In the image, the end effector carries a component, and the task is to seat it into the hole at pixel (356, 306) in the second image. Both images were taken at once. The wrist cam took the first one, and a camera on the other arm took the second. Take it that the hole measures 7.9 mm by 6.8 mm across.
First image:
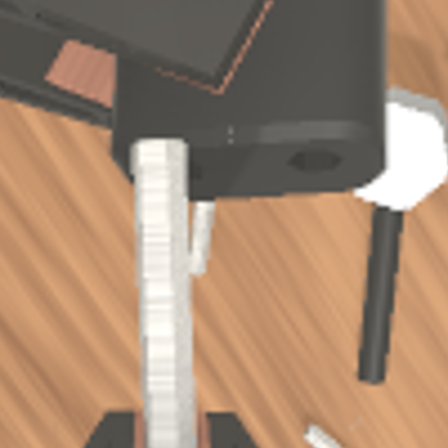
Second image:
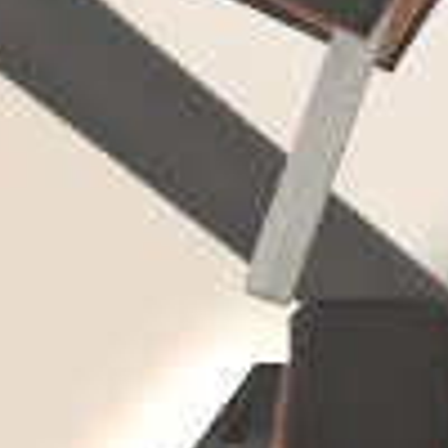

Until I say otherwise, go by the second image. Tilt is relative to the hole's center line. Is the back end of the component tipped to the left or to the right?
right

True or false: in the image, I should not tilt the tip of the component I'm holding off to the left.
True

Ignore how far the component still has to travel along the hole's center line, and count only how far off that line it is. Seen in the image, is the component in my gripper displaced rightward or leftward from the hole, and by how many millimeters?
Leftward, 12 mm

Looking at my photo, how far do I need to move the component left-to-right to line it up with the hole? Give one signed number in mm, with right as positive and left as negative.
+12 mm

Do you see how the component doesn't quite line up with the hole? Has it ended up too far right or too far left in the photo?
It's ended up too far left.
